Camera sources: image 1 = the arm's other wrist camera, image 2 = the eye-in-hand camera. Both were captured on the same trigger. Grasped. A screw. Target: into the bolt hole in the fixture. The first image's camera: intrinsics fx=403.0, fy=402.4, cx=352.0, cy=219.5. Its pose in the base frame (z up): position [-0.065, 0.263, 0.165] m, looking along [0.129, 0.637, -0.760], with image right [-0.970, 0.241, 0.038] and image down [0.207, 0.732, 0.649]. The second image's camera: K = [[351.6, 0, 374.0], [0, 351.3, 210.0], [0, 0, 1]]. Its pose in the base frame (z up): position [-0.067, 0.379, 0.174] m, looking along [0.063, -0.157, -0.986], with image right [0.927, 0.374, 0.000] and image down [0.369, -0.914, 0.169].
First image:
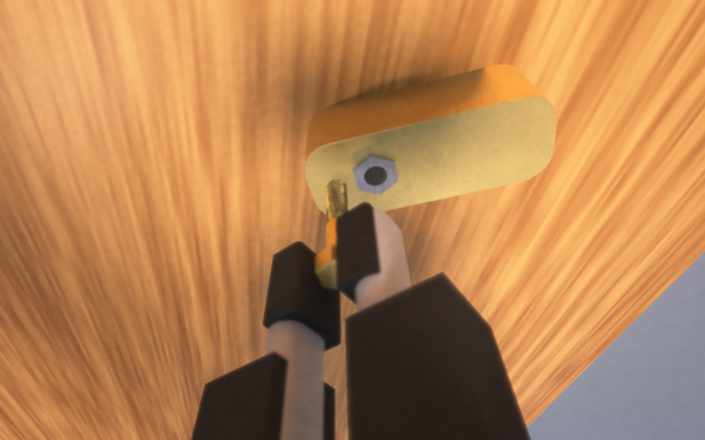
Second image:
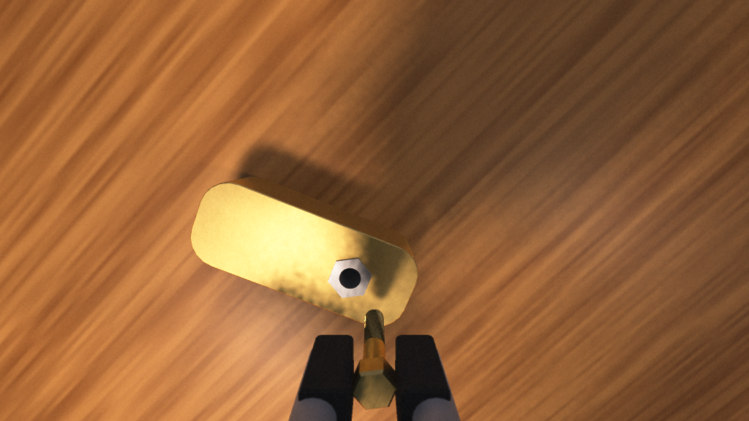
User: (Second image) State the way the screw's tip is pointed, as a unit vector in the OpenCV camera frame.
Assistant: [0.00, -0.17, 0.99]
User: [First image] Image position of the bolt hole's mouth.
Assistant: [375, 176]
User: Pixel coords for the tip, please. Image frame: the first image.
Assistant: [336, 187]
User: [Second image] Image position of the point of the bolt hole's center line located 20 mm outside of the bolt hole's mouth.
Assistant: [345, 303]
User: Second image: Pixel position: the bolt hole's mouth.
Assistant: [350, 278]
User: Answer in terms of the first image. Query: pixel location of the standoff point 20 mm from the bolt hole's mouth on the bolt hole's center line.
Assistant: [381, 216]
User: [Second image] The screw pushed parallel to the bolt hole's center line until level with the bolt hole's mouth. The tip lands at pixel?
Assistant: [374, 304]
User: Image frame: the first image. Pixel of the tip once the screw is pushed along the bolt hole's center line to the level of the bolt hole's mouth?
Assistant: [336, 169]
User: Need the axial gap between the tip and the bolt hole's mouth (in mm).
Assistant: 9.2 mm
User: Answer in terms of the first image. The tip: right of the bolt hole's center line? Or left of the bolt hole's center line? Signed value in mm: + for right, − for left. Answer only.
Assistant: -12.0
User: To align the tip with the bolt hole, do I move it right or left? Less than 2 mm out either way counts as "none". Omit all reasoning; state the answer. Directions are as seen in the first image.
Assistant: Right
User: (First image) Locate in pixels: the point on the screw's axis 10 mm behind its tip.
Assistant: [337, 208]
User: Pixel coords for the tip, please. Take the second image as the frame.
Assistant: [374, 317]
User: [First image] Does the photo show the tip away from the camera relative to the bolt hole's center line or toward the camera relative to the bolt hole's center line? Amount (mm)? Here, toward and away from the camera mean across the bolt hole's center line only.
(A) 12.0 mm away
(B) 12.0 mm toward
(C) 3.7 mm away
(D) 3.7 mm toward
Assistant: D
